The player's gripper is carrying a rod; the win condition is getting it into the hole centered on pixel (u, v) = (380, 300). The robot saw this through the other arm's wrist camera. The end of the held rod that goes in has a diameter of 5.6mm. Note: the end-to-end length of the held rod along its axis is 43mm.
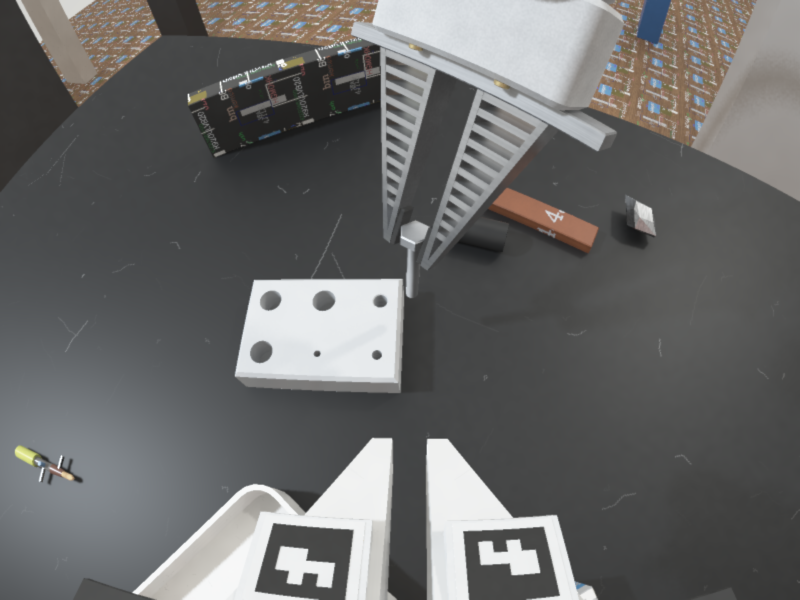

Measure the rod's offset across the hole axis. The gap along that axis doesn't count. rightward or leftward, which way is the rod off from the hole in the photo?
rightward
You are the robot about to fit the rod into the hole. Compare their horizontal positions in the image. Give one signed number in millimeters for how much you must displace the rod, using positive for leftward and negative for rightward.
+15.8 mm
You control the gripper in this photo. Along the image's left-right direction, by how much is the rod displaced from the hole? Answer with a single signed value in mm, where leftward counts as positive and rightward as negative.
-15.8 mm
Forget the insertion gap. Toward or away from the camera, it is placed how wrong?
Too much toward the camera
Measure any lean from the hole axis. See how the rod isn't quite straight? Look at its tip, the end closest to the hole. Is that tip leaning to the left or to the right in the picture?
Left
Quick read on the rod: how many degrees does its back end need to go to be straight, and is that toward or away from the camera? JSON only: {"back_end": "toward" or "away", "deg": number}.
{"back_end": "toward", "deg": 5}
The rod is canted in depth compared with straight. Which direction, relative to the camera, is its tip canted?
Toward the camera
